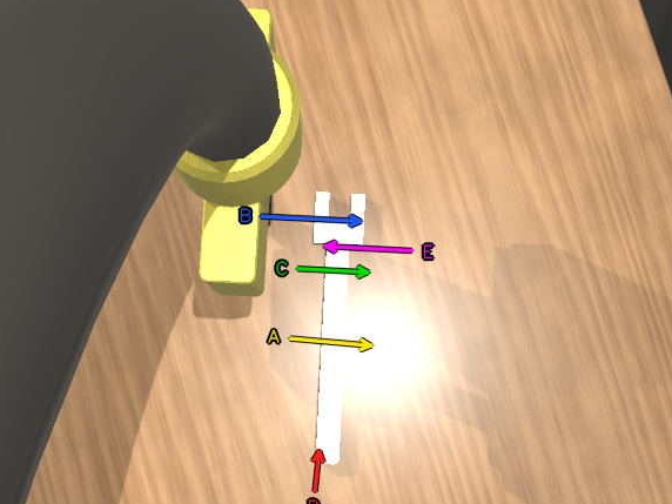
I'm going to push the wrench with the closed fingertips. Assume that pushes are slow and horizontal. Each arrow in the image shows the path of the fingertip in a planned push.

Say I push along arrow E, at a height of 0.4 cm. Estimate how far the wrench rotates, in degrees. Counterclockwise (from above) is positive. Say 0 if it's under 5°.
17
